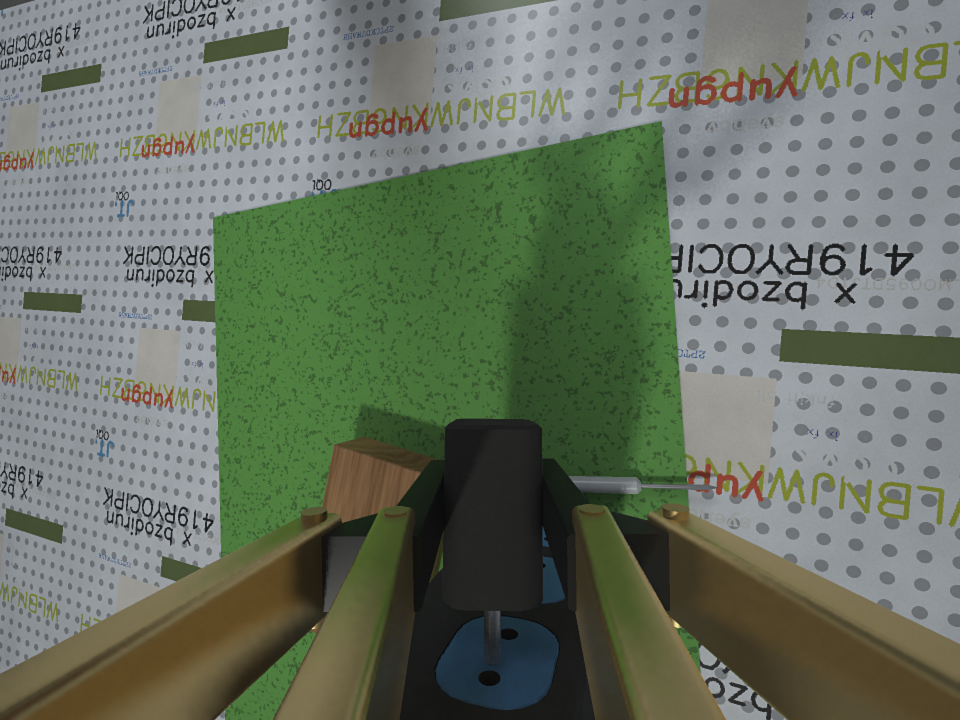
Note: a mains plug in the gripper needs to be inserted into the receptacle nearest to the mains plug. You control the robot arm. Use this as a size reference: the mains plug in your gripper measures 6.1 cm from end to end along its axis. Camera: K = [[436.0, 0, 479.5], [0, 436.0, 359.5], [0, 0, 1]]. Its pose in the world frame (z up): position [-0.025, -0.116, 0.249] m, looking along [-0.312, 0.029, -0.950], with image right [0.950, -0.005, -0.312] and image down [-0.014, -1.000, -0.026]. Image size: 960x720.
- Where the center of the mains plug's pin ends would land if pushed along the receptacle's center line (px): (492, 644)
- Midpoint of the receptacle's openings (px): (499, 654)
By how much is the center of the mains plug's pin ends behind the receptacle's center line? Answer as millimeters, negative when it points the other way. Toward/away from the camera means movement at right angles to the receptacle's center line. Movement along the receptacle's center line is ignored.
4.2
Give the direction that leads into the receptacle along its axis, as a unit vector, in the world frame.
[0.00, -1.00, 0.00]
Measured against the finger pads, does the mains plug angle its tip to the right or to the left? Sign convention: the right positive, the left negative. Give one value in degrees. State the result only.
-1.3
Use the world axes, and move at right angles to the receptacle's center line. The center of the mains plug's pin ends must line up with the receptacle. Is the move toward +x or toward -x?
+x
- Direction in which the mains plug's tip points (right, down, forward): [-0.01, 1.00, -0.09]
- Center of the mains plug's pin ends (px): (492, 641)
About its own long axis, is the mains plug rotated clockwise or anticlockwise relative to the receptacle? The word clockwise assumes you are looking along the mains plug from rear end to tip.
Anticlockwise
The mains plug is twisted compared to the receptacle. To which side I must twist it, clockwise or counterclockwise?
Clockwise
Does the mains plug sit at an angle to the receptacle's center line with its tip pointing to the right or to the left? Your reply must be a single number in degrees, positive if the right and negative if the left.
-0.6
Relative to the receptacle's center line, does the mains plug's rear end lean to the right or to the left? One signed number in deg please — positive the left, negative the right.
-0.6
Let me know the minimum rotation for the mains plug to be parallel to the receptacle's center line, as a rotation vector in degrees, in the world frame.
[4, 0, 0]
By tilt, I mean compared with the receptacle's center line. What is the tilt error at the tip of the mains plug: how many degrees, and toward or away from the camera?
3.6° toward the camera
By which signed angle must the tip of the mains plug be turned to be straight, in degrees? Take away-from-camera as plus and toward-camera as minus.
+3.6°
